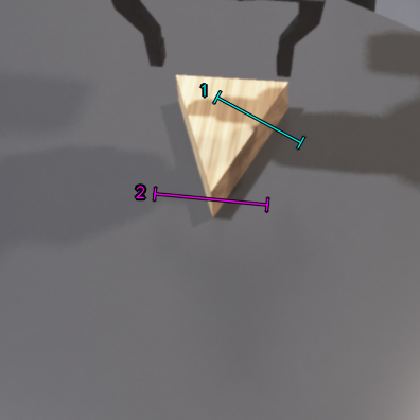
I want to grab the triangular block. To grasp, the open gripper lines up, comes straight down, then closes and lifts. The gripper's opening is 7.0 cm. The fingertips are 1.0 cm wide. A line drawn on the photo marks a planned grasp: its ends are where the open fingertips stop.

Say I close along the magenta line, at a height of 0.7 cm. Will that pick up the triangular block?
Yes.
